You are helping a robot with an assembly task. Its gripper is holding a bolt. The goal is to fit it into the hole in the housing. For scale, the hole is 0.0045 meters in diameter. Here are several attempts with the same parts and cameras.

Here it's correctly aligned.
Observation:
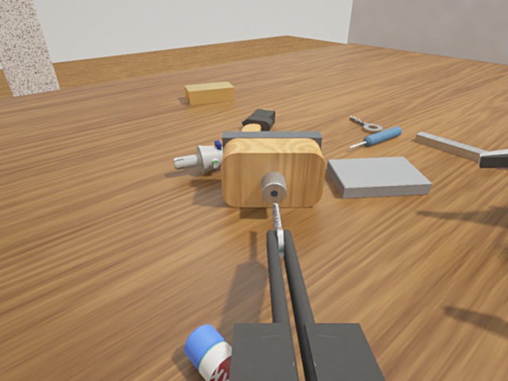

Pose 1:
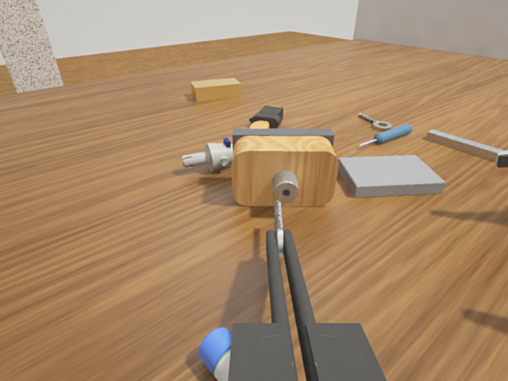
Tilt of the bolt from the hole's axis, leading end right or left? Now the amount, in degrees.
2 degrees right
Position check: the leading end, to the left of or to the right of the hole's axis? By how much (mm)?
5 mm left
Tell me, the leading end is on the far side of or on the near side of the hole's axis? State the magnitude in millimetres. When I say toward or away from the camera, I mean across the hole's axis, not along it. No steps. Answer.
0 mm
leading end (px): (277, 204)
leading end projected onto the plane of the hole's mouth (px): (277, 194)
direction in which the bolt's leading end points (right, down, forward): [0.04, -0.58, 0.82]

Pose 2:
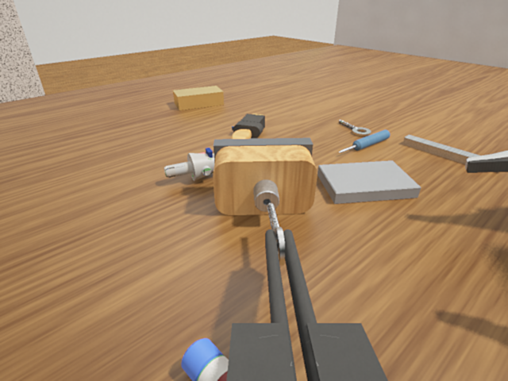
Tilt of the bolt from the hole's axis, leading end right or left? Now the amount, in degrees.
2 degrees left
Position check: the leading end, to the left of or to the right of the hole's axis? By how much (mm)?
2 mm right
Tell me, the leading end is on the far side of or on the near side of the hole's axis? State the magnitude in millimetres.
4 mm to the near side
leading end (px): (270, 206)
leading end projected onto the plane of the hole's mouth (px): (269, 195)
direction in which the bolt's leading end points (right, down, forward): [-0.08, -0.53, 0.84]

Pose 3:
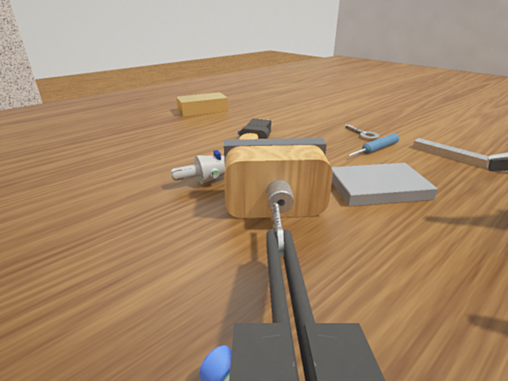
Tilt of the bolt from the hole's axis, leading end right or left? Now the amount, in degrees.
3 degrees right
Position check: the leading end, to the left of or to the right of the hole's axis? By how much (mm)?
3 mm left
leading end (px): (275, 206)
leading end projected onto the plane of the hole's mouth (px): (274, 203)
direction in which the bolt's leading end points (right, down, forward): [0.00, -0.53, 0.85]

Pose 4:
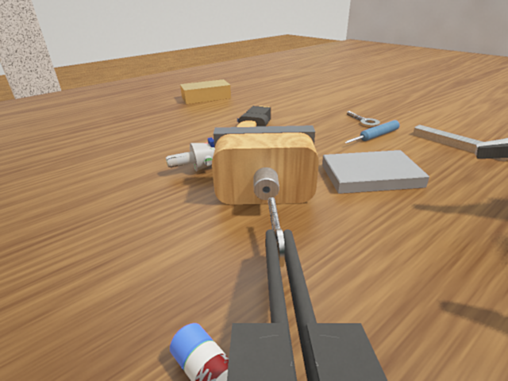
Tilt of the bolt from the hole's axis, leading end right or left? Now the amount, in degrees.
3 degrees left
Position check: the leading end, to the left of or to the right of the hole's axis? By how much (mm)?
2 mm right
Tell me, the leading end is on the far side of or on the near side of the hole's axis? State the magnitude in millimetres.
0 mm
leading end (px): (271, 199)
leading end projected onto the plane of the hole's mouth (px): (270, 189)
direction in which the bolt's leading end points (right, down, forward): [-0.07, -0.66, 0.75]

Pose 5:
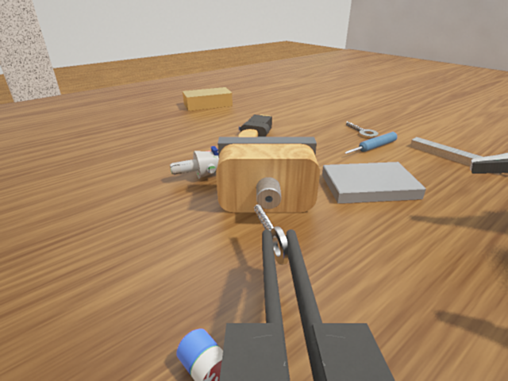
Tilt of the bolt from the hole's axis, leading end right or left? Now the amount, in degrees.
17 degrees left
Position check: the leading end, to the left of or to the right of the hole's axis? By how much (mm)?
6 mm left
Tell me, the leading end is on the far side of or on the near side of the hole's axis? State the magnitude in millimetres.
3 mm to the near side
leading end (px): (257, 207)
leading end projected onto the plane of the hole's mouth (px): (257, 194)
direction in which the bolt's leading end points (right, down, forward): [-0.30, -0.50, 0.81]

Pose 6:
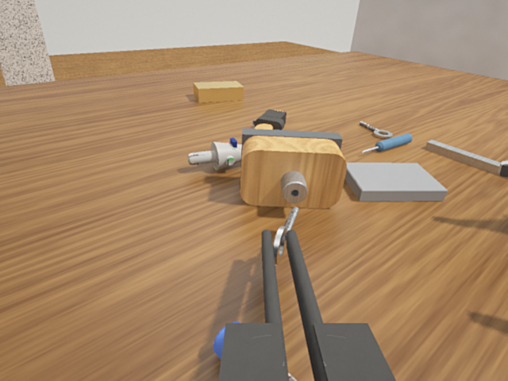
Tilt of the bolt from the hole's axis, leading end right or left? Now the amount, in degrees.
18 degrees right
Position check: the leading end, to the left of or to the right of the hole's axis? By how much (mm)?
1 mm left
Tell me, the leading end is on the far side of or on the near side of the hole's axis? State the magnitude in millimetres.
3 mm to the far side
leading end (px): (295, 209)
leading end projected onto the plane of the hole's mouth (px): (293, 197)
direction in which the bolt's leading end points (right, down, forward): [0.33, -0.46, 0.83]

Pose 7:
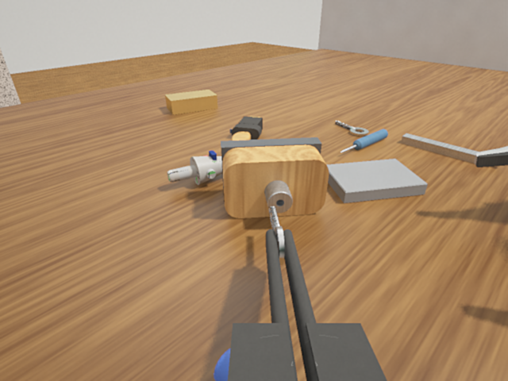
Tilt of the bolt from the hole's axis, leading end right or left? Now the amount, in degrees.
2 degrees right
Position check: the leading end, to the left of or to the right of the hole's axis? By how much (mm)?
5 mm left
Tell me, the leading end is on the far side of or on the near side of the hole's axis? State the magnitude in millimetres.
2 mm to the near side
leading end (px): (272, 209)
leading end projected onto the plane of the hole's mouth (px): (270, 202)
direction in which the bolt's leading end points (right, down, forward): [-0.05, -0.47, 0.88]
